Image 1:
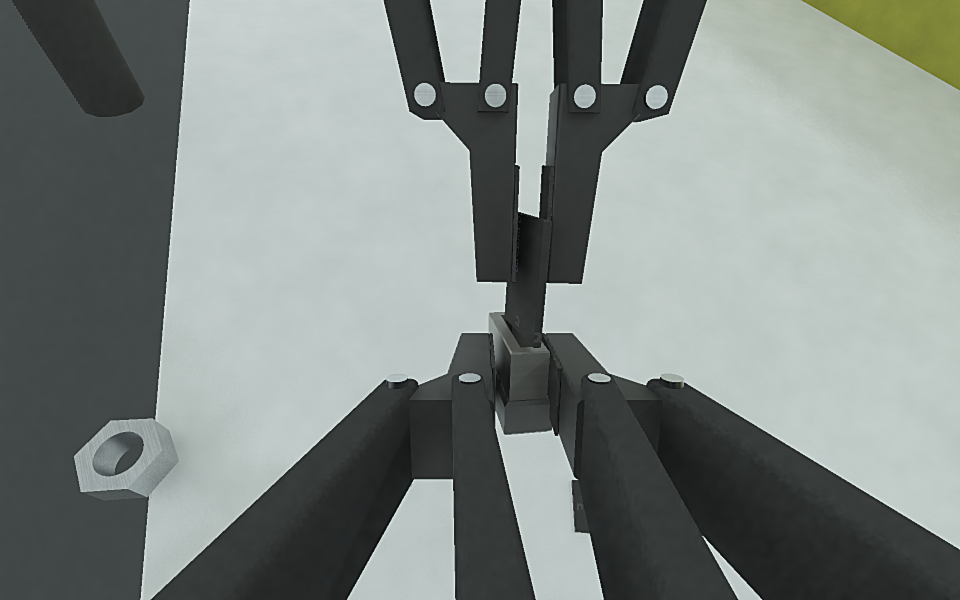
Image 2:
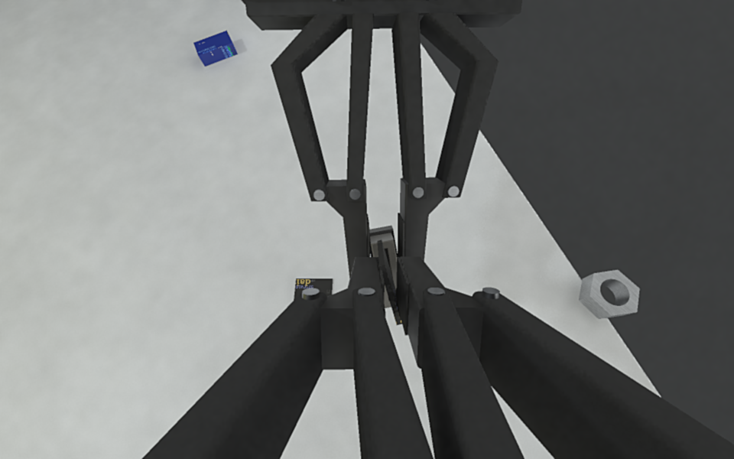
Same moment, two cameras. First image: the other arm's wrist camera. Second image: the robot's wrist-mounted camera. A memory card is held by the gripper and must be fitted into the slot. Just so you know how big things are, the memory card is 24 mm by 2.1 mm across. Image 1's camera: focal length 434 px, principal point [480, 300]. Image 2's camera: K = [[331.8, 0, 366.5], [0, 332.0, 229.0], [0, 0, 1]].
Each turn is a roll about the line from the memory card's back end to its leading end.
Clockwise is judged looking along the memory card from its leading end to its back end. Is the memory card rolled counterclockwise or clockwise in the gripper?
clockwise

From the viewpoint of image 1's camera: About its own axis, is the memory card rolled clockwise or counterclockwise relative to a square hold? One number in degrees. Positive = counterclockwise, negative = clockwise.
+16

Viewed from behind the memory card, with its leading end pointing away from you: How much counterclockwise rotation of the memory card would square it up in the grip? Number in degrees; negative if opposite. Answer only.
-16

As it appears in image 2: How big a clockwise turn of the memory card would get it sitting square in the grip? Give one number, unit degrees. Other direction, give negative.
+16
